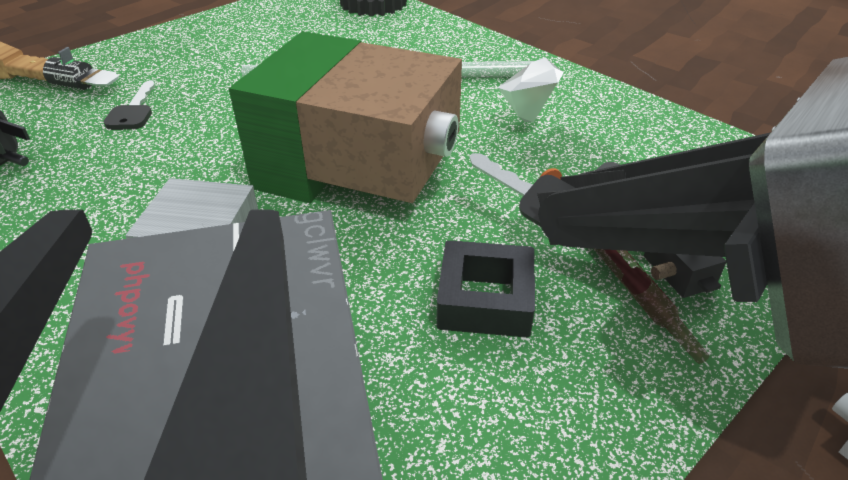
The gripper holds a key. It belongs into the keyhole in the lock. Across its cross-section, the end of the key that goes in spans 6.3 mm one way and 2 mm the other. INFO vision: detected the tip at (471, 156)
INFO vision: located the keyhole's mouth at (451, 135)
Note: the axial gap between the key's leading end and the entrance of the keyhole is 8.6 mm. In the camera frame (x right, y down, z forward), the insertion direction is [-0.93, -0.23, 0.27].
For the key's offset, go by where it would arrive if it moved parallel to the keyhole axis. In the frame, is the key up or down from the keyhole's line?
It's down from the line in the frame.

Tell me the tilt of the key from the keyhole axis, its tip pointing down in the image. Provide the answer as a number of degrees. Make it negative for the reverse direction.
-17

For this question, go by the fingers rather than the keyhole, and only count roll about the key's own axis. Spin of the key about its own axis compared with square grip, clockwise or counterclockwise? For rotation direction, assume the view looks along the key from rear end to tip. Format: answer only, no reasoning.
counterclockwise

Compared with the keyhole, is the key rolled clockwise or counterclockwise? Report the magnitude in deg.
Can't tell exactly from this view: probably between 10° counterclockwise and 41° counterclockwise. I'd look again from closer, or from another side.

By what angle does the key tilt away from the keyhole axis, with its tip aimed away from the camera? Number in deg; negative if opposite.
11

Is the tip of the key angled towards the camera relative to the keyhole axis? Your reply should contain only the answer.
no
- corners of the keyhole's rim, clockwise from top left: (454, 128), (454, 134), (448, 143), (448, 137)
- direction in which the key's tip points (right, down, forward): [-0.77, -0.52, 0.38]
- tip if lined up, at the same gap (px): (472, 140)
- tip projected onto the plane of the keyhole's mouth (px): (451, 152)
